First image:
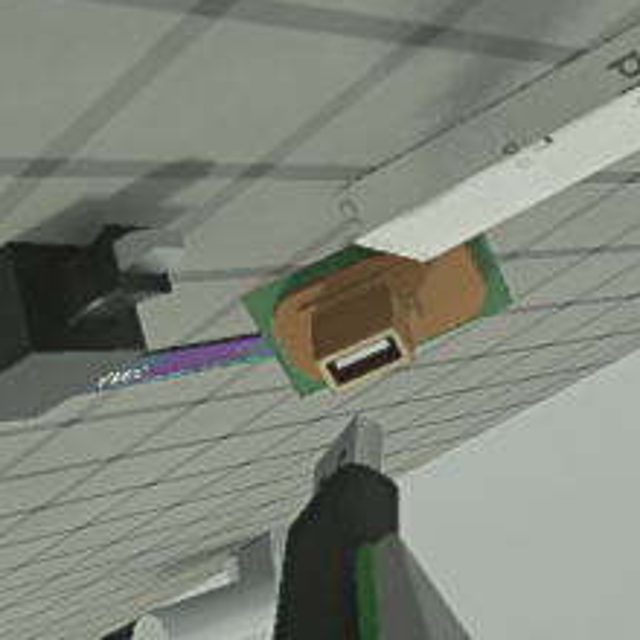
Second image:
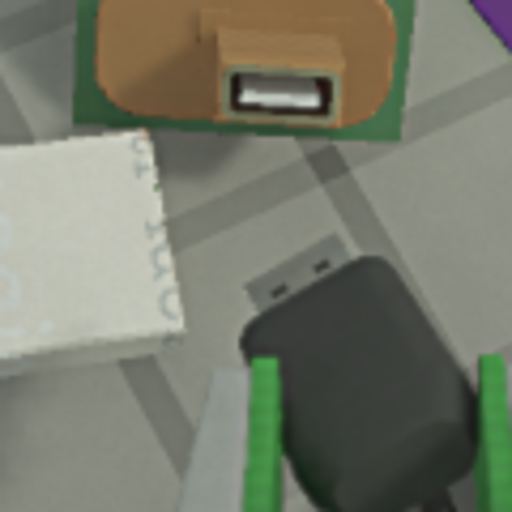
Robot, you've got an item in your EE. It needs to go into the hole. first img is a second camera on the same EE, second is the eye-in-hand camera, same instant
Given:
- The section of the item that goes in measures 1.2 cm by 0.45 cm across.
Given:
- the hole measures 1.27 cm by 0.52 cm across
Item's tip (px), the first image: (348, 445)
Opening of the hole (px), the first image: (364, 360)
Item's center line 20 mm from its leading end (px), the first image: (338, 561)
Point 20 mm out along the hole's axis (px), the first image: (373, 440)
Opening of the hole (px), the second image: (281, 94)
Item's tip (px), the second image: (298, 272)
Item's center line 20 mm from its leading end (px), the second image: (342, 355)
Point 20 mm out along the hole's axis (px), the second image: (295, 152)
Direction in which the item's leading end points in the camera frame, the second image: [-0.27, -0.42, 0.87]
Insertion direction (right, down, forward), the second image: [-0.13, -0.42, 0.90]
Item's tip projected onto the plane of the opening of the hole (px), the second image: (276, 167)
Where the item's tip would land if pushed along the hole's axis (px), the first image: (338, 317)
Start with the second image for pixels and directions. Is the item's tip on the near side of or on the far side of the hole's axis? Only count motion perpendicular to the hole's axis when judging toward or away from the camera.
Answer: Far side
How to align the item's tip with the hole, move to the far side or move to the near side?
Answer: Near side
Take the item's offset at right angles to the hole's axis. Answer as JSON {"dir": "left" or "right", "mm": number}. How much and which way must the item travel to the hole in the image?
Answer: {"dir": "right", "mm": 2.5}
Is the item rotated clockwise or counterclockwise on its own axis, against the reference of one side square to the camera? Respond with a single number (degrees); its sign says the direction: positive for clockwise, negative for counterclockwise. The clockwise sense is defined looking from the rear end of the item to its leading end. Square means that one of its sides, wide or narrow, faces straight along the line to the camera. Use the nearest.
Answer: -2
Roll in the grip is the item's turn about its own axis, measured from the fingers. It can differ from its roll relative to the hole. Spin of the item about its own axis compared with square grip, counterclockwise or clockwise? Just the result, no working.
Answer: Counterclockwise
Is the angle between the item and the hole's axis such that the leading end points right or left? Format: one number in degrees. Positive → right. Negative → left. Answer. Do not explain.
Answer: -8
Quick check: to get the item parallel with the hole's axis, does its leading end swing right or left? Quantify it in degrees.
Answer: 8° right
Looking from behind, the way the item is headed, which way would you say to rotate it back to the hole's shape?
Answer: Clockwise.
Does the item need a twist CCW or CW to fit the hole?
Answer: It needs a 33° twist CW.
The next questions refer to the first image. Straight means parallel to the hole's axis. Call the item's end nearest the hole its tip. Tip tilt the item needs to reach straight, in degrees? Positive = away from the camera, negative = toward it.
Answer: +3°
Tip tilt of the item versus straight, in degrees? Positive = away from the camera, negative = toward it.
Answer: -3°
